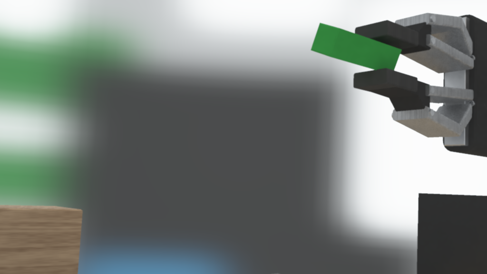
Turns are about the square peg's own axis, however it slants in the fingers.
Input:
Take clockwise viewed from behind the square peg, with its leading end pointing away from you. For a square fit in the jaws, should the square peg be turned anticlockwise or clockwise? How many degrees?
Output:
23 degrees clockwise
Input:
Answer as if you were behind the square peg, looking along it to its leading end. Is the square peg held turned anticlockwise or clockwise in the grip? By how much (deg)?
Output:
23 degrees anticlockwise
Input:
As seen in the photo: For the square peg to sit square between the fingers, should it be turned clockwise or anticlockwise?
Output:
Anticlockwise
